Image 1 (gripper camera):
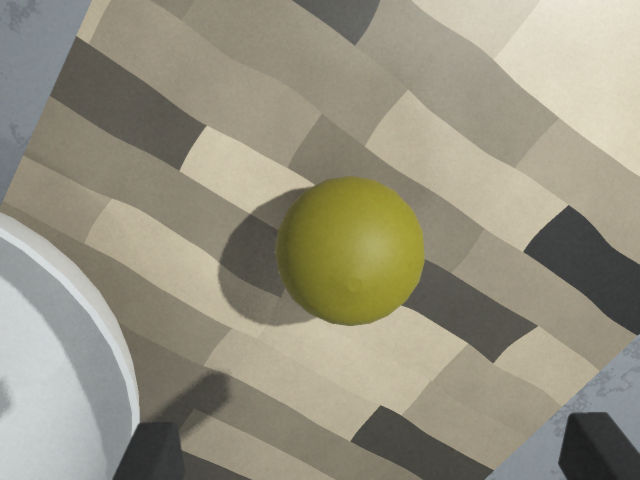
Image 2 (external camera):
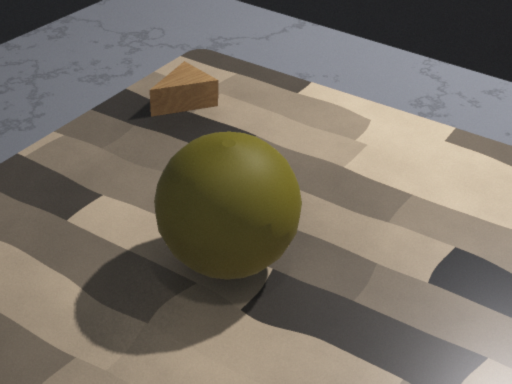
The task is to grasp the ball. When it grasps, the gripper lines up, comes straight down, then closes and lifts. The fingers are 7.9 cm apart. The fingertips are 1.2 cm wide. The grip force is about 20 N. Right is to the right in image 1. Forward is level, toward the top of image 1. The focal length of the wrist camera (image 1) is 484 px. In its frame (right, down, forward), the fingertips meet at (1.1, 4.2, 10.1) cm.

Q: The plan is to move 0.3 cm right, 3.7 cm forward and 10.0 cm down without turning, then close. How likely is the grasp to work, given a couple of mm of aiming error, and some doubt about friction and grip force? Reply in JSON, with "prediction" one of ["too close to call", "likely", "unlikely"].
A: {"prediction": "unlikely"}

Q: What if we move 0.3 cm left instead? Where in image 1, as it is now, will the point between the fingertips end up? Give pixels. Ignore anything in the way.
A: (357, 443)

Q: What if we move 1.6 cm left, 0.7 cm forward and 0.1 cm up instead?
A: (294, 422)

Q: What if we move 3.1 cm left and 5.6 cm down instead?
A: (254, 307)

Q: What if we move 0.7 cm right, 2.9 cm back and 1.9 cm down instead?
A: (384, 470)
